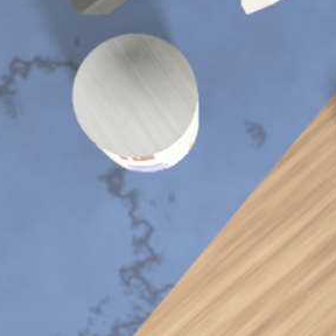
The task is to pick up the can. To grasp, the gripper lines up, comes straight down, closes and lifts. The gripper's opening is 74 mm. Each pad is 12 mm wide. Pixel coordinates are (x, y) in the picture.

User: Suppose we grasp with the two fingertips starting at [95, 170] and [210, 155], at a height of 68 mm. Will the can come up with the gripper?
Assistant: No
